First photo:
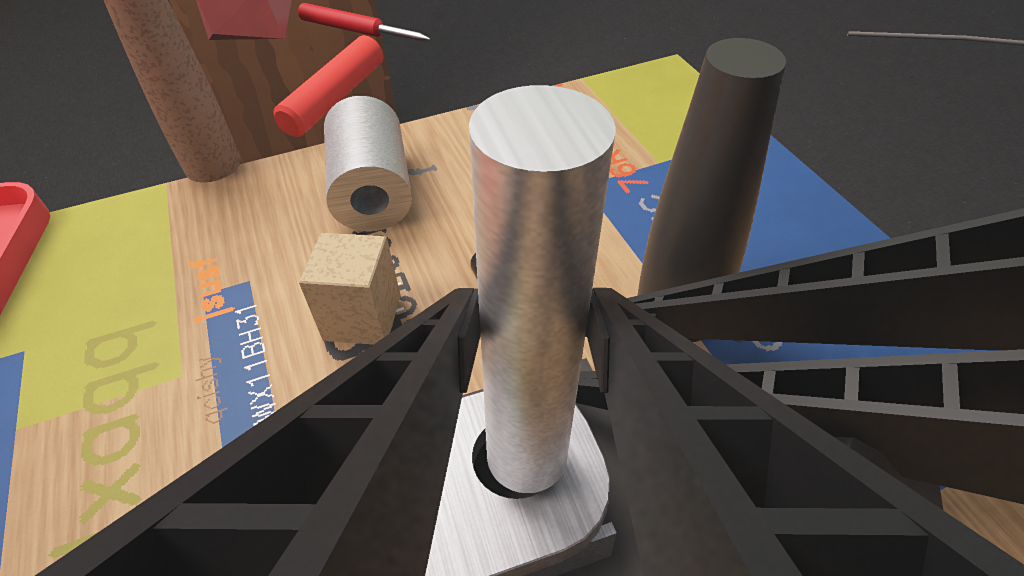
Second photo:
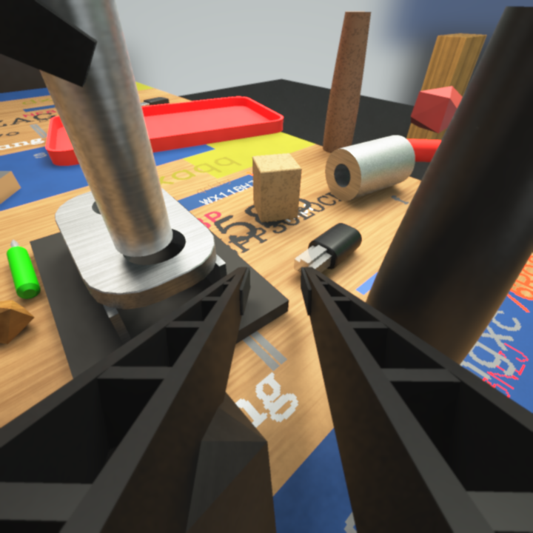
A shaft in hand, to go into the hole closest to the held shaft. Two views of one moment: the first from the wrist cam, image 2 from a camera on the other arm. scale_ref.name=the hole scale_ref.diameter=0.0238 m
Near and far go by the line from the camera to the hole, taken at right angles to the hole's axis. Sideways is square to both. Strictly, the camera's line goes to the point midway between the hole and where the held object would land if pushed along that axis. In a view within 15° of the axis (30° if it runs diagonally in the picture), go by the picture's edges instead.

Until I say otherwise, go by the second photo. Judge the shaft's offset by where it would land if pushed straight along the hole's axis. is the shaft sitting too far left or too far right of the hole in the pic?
too far left
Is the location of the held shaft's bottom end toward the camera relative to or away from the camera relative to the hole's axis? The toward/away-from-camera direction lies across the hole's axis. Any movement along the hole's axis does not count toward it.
toward
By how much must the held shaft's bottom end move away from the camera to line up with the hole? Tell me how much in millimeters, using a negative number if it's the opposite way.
2
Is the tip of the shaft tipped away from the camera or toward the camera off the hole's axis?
away
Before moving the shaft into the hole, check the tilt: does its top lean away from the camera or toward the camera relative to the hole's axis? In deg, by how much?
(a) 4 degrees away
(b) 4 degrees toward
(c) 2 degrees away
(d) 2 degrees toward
d
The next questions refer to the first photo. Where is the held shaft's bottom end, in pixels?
(527, 454)
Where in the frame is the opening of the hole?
(516, 455)
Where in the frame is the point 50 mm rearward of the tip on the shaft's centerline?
(532, 336)
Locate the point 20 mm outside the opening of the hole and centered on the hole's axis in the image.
(514, 416)
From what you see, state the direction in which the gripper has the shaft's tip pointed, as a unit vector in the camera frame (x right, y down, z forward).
[-0.01, 0.66, 0.75]
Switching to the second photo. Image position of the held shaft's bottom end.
(144, 238)
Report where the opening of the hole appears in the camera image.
(154, 244)
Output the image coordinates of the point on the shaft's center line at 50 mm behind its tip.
(91, 80)
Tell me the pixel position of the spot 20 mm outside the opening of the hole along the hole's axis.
(140, 198)
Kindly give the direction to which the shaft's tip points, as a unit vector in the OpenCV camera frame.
[-0.02, 0.73, 0.68]
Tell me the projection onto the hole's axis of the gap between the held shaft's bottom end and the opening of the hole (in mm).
6 mm
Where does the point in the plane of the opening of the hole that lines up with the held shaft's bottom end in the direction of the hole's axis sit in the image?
(148, 250)
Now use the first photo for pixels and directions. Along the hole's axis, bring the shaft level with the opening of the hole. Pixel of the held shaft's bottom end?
(527, 464)
